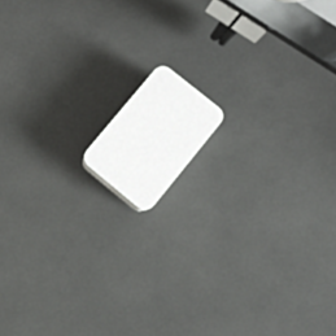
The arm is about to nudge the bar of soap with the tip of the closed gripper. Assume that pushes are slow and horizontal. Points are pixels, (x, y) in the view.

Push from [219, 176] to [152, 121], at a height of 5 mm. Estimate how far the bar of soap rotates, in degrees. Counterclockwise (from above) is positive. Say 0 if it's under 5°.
25

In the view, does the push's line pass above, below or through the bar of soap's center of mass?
Above it
